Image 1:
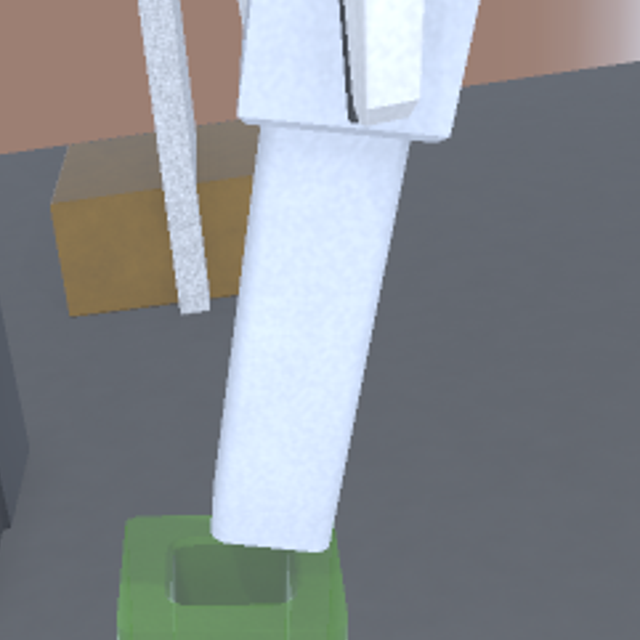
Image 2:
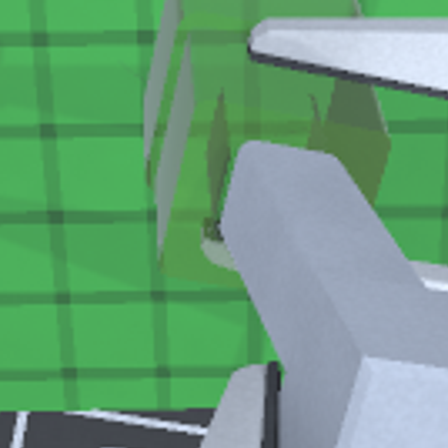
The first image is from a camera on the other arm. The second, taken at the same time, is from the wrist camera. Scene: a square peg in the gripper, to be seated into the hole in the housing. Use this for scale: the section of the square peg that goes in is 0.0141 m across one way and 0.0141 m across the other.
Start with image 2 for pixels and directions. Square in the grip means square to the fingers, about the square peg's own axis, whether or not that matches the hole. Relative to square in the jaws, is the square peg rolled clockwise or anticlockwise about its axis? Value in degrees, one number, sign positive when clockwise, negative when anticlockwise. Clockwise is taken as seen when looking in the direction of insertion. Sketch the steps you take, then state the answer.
Across its tip, its midline runs from (228, 188) to (330, 206)
Square in the fingers, that would run from (227, 203) to (332, 191)
So it's rolled about 17° clockwise
Final answer: 17

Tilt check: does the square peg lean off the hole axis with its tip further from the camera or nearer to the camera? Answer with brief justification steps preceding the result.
If it were straight, the square peg would be seen about 27° from end-on
It's seen about 24° from end-on
Its tail end leans 27 - 24 = 3° nearer to the camera, so its tip points further from the camera
Final answer: Further

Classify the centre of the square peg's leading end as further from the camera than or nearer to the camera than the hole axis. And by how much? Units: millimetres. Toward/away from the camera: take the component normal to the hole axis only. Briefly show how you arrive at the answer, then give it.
Image 2: tip at (280, 197), hole at (273, 205)
Image 1: tip at (270, 512), hole at (230, 569)
Let g be the gap along the axis, d the offset away from image 2's camera, and s the offset to the right in image 2
s ≈ 1.0 mm
In image 2 it looks -0.9 mm out along the axis: 0.46 g + 0.89 d = -0.9
In image 1 it looks 6.8 mm out along the axis: 0.85 g - 0.2 d - 0.49 s = 6.8
Solving: g = 7.4 mm, d = -4.9 mm
Final answer: Nearer, 4.9 mm

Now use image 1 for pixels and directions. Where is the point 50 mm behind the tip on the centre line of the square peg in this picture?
(337, 101)

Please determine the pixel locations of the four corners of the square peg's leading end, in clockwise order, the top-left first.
(214, 473), (327, 485), (330, 553), (210, 541)

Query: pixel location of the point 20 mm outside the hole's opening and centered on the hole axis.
(229, 423)

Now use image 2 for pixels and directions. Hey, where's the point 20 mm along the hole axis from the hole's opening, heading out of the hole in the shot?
(285, 276)

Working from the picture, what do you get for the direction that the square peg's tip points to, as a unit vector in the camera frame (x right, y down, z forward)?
[-0.21, -0.42, 0.88]

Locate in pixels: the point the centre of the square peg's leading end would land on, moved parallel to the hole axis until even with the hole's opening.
(275, 172)

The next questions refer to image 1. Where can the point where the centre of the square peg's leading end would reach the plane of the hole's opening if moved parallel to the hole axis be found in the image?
(269, 565)

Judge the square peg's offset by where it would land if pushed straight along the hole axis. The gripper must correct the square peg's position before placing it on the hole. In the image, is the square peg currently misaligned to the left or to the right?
To the right

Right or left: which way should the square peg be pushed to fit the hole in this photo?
It should be pushed to the left.
